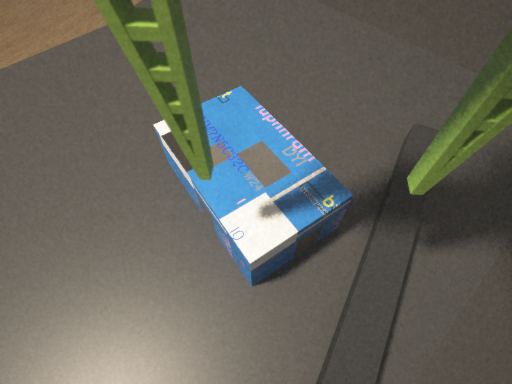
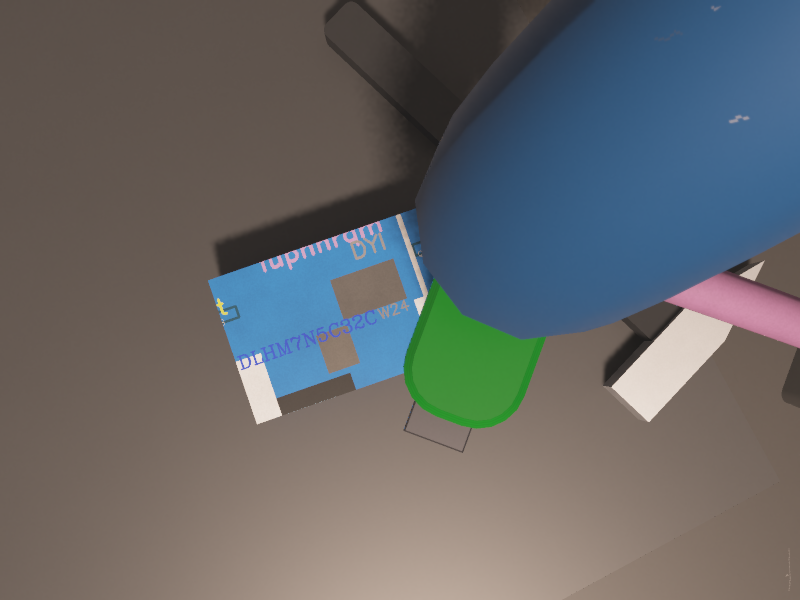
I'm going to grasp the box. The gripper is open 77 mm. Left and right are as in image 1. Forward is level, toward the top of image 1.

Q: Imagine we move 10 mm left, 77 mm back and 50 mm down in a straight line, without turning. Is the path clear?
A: Yes.
